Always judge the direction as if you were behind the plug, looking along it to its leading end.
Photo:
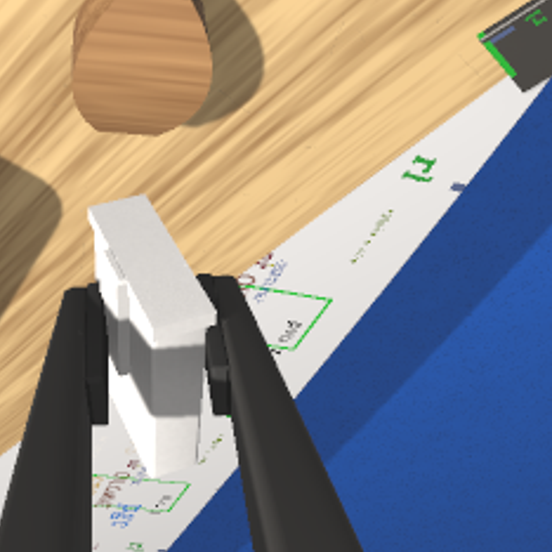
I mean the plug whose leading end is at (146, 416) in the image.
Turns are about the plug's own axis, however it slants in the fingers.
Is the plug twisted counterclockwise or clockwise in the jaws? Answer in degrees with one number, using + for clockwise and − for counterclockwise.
-18
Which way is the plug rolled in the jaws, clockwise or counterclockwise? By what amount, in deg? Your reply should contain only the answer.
18 deg counterclockwise
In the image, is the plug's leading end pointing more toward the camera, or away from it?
Away
